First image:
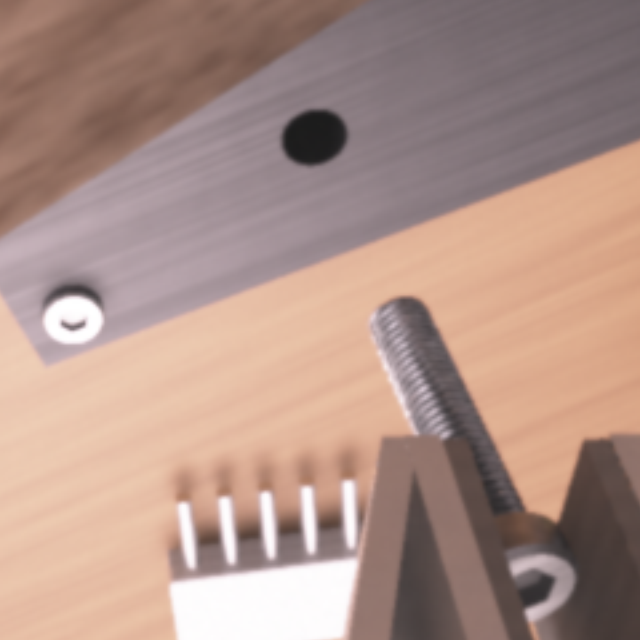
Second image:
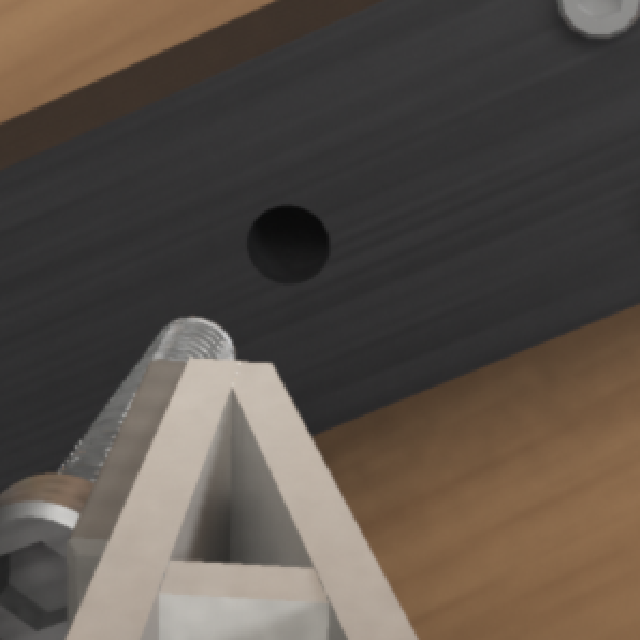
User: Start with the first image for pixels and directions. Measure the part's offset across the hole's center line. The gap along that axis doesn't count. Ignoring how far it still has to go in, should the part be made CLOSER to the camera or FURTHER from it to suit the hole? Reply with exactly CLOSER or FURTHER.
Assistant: CLOSER

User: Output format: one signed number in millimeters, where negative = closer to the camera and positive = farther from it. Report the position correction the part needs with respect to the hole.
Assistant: -2

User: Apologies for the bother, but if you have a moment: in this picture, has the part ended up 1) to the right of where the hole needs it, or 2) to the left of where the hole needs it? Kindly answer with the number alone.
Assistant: 1

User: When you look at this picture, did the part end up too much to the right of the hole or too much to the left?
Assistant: right

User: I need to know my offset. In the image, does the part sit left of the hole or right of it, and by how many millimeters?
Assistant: Right of it, 2 mm

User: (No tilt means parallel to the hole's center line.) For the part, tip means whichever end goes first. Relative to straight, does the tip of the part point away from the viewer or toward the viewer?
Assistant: toward

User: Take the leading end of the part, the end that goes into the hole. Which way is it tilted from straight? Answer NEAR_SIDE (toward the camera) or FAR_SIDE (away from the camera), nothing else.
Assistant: NEAR_SIDE

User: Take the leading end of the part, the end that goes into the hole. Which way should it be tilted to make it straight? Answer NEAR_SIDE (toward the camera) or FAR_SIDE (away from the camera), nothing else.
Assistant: FAR_SIDE

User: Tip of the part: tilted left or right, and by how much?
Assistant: Left by 5°
